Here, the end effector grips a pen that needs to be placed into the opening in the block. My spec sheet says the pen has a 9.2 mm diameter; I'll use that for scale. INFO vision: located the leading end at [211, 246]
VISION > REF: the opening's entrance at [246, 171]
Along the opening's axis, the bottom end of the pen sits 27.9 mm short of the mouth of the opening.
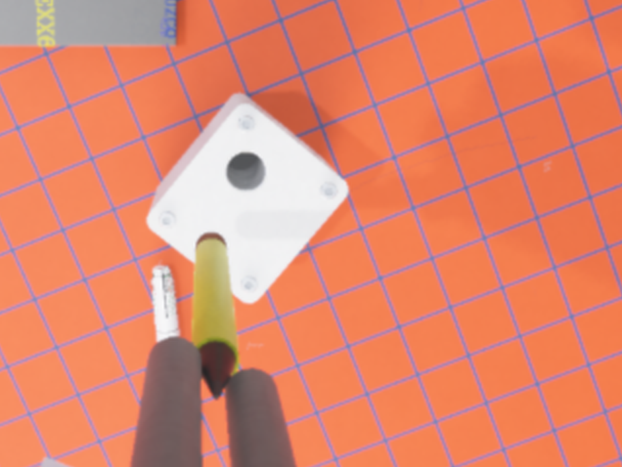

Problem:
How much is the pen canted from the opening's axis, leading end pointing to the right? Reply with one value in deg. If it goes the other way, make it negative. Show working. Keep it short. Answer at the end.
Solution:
Leading end at [211, 246]
50 mm back along its center line: [213, 297]
If it were straight, that would be at [212, 298]
The difference has a component of 0.7 px to the right
At about 4.36 px/mm, that's 0.7 / 4.36 = 0.2 mm
Its tail end leans asin(0.2 / 50) = 0° that way
So: 0
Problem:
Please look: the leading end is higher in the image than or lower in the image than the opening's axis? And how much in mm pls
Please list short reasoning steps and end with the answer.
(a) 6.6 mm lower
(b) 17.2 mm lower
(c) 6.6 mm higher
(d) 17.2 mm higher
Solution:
Leading end at [211, 246], opening at [246, 171]
Gap along the axis ≈ 27.9 mm
Pushed straight in, it lands at [210, 225]
Its miss has a component of 53.6 px toward the bottom of the picture
Scale that way ≈ 3.11 px/mm
Offset = 53.6 / 3.11 = 17.2 mm
So: b
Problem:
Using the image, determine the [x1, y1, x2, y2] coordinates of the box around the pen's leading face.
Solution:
[198, 233, 223, 258]
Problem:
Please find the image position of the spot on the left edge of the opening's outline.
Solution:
[225, 171]
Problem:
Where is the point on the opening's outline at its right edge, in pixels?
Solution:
[266, 171]
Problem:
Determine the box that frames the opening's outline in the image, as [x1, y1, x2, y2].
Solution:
[225, 151, 266, 191]
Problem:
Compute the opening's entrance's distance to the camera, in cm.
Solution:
27.5 cm
